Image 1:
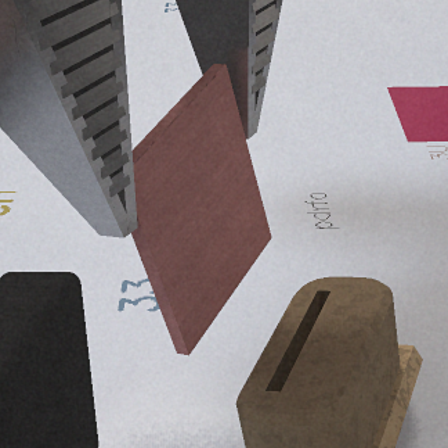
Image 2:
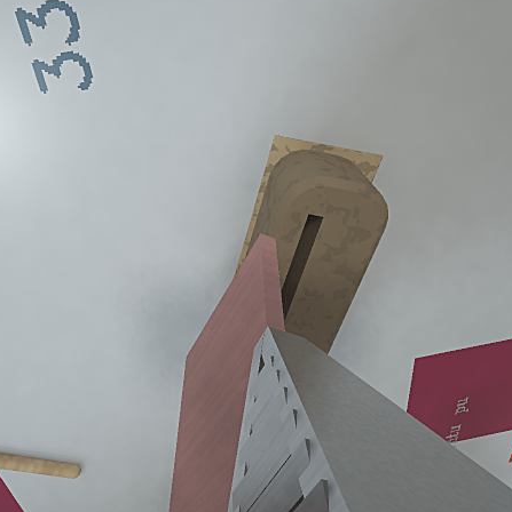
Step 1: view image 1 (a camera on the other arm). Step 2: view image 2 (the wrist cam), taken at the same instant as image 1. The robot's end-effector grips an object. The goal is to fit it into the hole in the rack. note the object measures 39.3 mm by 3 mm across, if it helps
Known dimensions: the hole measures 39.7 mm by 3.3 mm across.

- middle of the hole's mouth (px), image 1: [300, 337]
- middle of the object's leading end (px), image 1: [227, 292]
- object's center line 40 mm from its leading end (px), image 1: [176, 133]
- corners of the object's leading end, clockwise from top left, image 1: [260, 236], [272, 238], [189, 356], [177, 354]
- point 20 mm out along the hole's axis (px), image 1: [287, 256]
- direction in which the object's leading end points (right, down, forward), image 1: [0.15, 0.73, 0.66]
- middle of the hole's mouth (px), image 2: [288, 291]
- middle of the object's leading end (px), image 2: [225, 304]
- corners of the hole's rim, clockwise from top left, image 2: [308, 213], [323, 217], [271, 356], [258, 354]
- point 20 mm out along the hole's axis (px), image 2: [303, 350]
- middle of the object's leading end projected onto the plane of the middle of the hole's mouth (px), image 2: [224, 277]
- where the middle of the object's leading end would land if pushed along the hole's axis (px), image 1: [235, 333]
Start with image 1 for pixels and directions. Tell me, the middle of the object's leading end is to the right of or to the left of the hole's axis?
left
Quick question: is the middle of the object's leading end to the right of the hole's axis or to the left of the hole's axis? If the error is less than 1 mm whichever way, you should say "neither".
left
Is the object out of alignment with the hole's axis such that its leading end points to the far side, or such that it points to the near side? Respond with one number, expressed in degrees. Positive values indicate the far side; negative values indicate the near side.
10
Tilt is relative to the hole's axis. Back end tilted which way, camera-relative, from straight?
Toward the camera.
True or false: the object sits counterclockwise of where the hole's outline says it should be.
False.
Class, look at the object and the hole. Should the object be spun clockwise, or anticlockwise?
anticlockwise
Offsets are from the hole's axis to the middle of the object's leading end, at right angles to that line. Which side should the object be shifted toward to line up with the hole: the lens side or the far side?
the lens side
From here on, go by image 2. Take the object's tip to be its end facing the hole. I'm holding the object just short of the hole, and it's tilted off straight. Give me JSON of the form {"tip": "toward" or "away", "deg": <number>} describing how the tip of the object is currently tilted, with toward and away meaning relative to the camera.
{"tip": "toward", "deg": 10}
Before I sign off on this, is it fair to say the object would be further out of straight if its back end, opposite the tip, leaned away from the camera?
Yes
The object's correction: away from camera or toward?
Away from the camera.
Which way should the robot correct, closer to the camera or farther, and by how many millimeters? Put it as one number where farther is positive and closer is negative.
+6 mm
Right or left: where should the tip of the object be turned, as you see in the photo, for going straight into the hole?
left
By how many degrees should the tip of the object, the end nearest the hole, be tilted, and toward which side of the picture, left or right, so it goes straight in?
4° to the left
